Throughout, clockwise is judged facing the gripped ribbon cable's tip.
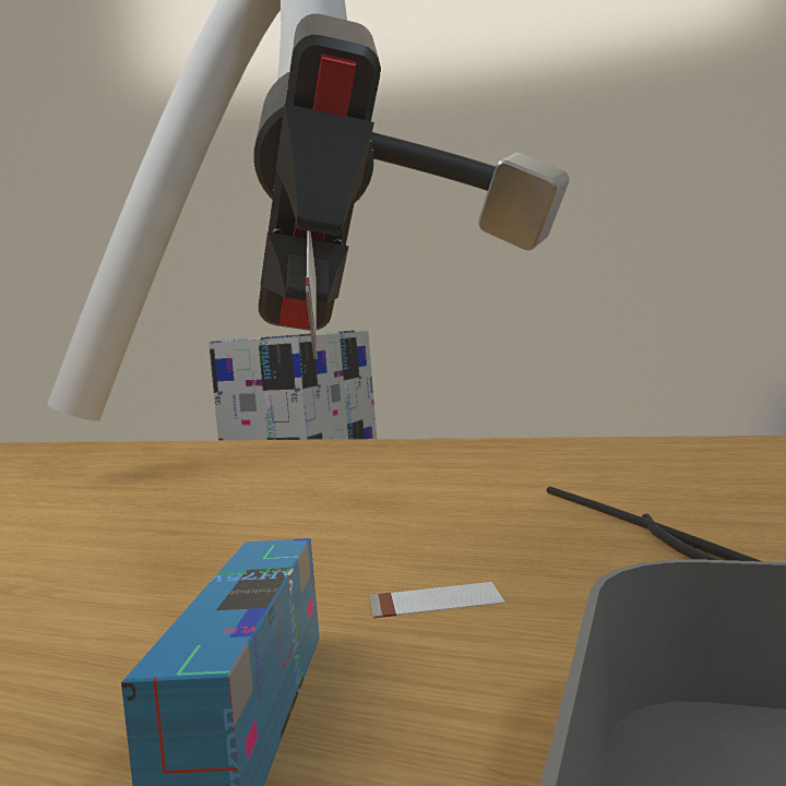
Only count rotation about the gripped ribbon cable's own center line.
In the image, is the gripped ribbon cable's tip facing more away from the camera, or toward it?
toward

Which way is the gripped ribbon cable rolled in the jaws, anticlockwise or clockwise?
anticlockwise
